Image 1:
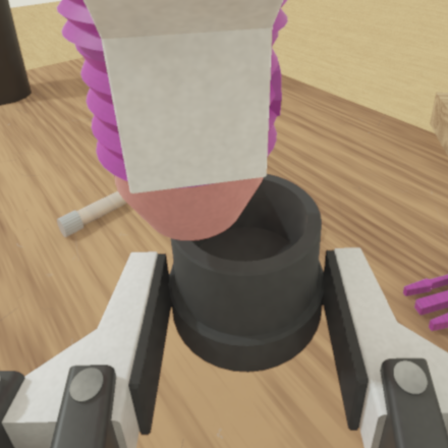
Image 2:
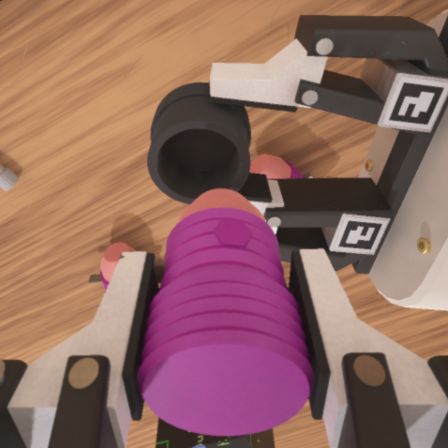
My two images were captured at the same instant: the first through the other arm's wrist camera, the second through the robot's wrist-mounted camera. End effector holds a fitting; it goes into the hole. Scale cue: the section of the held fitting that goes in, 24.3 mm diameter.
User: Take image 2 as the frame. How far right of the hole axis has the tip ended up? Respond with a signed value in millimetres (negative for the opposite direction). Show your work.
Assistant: Tip at [220, 211], hole at [198, 165]
Gap along the axis ≈ 8.4 mm
Pushed straight in, it lands at [220, 192]
Its miss has a component of 22.3 px right
Scale that way ≈ 3.38 px/mm
Offset = 22.3 / 3.38 = 6.6 mm
=> 6.6

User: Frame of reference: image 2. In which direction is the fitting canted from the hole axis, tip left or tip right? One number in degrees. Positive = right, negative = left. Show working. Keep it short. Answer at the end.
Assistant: Tip at [220, 211]
30 mm back along its center line: [223, 308]
If it were straight, that would be at [222, 308]
The difference has a component of 0.7 px right
At about 4.73 px/mm, that's 0.7 / 4.73 = 0.1 mm
Its tail end leans asin(0.1 / 30) = 0° that way
=> 0

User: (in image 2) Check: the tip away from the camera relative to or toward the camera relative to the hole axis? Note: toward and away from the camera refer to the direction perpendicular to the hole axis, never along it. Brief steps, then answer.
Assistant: Image 2: tip at [220, 211], hole at [198, 165]
Image 1: tip at [194, 206], hole at [245, 213]
Let g be the gap along the axis, d the offset away from image 2's camera, and s the offset to the right in image 2
s ≈ 6.6 mm
In image 2 it looks 12.5 mm out along the axis: 0.57 g + 0.82 d - 0.04 s = 12.5
In image 1 it looks 1.4 mm out along the axis: 0.77 g - 0.08 d - 0.64 s = 1.4
Solving: g = 8.3 mm, d = 9.8 mm
=> away
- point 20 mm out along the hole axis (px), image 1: [243, 125]
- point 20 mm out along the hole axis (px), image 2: [195, 212]
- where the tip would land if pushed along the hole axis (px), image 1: [197, 243]
